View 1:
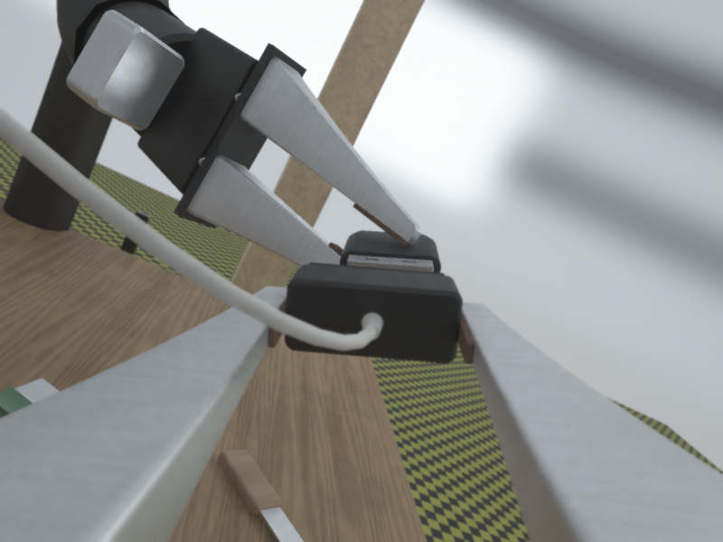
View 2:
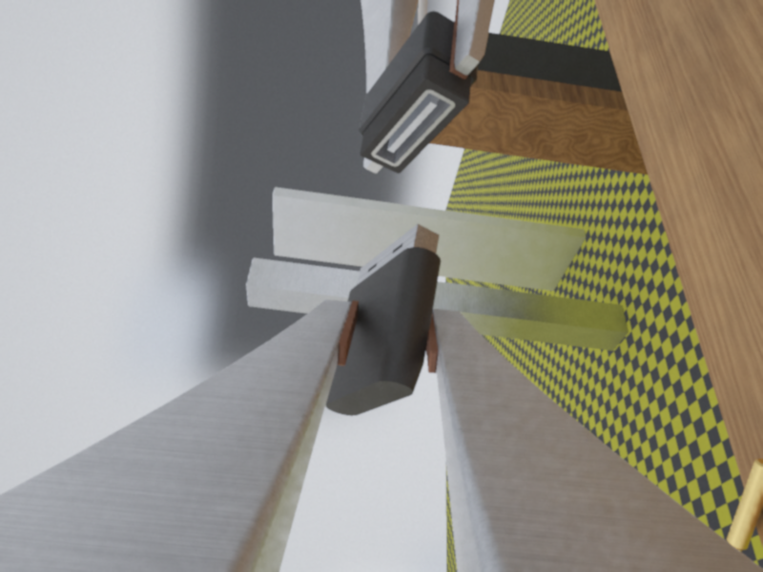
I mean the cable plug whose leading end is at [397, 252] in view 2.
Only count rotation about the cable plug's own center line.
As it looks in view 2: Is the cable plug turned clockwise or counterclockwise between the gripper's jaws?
Clockwise
